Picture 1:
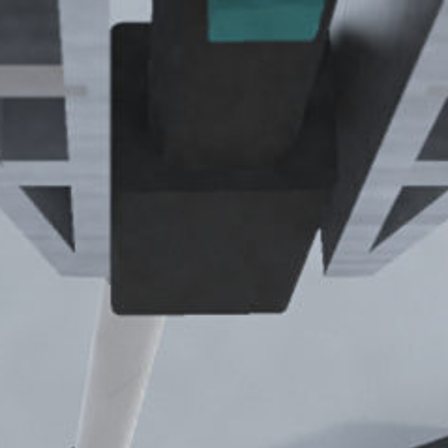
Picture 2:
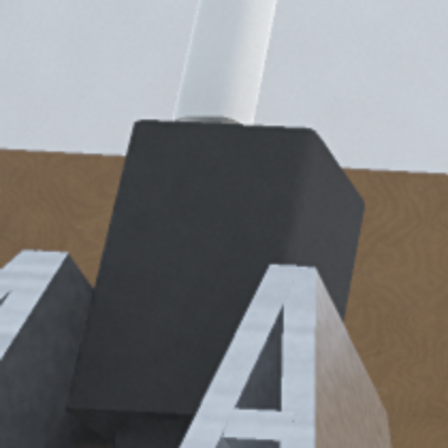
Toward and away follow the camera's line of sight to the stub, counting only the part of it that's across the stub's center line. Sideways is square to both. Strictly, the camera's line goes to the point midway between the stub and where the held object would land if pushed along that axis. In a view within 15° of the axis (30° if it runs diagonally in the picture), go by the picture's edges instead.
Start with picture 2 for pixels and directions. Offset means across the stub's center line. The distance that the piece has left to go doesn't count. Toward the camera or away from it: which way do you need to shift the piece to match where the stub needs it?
Away
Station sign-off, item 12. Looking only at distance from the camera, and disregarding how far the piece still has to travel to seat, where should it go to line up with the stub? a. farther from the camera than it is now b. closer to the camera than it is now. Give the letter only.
a
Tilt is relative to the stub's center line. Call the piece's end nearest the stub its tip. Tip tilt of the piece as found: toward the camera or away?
As found, the tip is tilted 9.0° toward the camera.
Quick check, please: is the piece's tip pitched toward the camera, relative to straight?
Yes
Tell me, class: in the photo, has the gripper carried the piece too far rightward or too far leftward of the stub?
It has carried it too far rightward.
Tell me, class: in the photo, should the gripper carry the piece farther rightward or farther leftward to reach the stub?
It should carry it farther leftward.
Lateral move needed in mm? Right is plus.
-3.3 mm
